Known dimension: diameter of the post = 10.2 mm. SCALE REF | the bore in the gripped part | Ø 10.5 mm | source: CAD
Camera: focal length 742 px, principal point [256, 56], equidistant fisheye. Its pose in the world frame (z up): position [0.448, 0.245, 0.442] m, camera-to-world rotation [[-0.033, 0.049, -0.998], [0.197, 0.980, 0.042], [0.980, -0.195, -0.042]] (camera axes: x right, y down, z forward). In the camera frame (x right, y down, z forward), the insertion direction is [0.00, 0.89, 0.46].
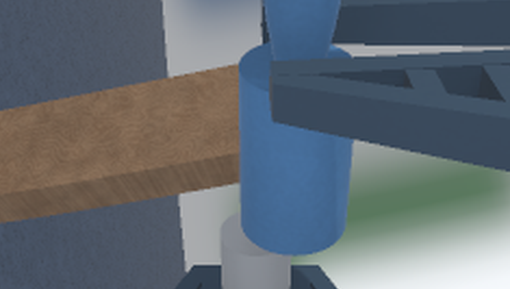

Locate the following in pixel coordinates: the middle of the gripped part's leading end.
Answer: [293, 221]

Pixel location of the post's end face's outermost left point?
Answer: [219, 231]

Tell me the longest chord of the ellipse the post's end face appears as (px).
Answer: 72

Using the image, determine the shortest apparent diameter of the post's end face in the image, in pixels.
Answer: 47

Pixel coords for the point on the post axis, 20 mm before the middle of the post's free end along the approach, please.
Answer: [256, 110]

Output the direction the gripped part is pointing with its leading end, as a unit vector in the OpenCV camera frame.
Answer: [0.00, 0.89, 0.46]

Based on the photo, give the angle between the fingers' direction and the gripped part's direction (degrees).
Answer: 90

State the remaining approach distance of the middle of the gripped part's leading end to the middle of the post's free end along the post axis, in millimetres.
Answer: 2 mm

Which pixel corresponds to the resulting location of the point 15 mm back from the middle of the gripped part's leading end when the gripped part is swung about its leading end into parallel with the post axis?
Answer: [296, 131]

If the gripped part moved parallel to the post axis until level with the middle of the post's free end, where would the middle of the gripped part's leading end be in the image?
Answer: [292, 232]

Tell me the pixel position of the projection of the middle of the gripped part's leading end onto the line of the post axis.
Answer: [256, 221]

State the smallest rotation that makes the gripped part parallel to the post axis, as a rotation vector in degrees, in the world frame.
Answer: [0, 0, 0]

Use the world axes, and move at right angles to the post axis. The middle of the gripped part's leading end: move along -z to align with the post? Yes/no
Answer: Yes

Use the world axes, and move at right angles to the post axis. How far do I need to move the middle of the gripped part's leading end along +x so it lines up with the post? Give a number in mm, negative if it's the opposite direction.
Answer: 0

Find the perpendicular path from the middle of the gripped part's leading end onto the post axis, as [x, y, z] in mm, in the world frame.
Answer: [0.1, -1.1, -5.0]

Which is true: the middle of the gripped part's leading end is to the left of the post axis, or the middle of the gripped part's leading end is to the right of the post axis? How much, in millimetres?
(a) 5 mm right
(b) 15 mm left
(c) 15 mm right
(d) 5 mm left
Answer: a

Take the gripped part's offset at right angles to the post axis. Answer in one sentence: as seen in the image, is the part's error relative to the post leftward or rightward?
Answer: Its error is rightward.

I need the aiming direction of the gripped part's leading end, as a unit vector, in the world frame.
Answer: [-0.42, 0.89, -0.19]

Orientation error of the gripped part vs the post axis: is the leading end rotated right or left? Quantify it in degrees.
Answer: 0°
